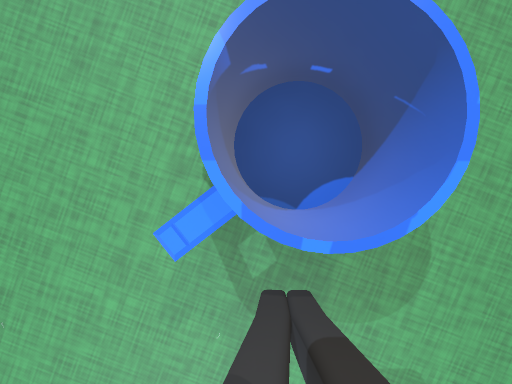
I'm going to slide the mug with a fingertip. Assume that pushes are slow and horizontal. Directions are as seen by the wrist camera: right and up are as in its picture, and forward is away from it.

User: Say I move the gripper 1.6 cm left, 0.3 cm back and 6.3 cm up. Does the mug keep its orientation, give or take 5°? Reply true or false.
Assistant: false

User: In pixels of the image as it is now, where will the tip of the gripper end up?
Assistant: (245, 146)

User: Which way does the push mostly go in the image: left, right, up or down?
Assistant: up

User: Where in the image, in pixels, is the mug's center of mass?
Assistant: (296, 146)
